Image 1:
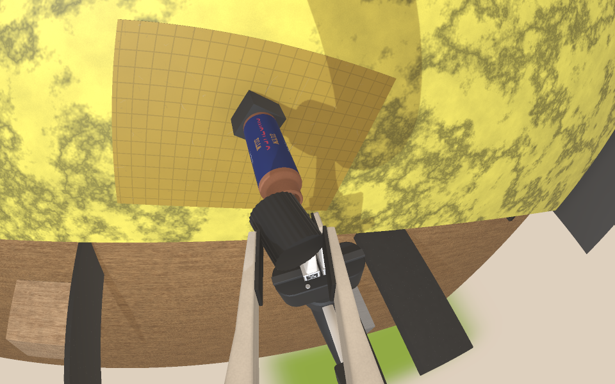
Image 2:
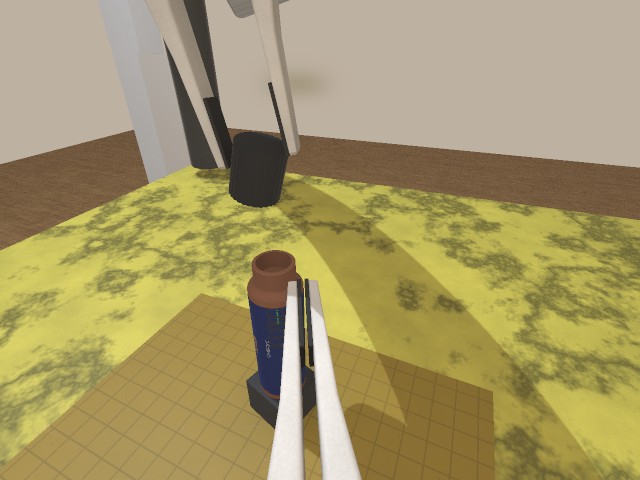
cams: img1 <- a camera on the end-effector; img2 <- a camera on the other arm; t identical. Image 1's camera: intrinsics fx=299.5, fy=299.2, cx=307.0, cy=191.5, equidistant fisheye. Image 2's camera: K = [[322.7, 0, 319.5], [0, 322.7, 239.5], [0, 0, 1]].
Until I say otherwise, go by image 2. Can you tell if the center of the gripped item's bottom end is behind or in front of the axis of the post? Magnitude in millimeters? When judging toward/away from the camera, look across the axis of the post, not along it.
29 mm behind
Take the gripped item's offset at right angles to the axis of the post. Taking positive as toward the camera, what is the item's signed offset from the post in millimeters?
-29 mm
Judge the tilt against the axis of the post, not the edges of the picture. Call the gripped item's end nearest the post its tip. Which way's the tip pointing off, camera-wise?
Away from the camera.
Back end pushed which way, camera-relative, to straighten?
Away from the camera.
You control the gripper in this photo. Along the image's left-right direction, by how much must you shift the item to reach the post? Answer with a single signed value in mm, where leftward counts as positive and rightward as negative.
-7 mm
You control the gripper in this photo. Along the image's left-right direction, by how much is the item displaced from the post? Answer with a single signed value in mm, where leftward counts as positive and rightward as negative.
+7 mm
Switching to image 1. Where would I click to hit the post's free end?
(286, 203)
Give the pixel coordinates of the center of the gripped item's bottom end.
(273, 210)
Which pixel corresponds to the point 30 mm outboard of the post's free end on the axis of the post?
(299, 237)
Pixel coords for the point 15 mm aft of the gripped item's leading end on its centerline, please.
(286, 231)
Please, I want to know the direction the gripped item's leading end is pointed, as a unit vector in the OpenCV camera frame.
[-0.52, -0.68, 0.53]
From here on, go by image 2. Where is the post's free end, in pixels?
(273, 261)
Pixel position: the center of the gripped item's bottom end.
(254, 193)
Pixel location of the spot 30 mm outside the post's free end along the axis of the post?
(269, 210)
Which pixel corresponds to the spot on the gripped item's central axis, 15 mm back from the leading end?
(258, 169)
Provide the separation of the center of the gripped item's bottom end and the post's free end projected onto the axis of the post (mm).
27
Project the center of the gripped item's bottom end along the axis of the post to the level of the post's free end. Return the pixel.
(259, 235)
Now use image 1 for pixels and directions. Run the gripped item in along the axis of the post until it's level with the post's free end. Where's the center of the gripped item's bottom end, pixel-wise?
(263, 178)
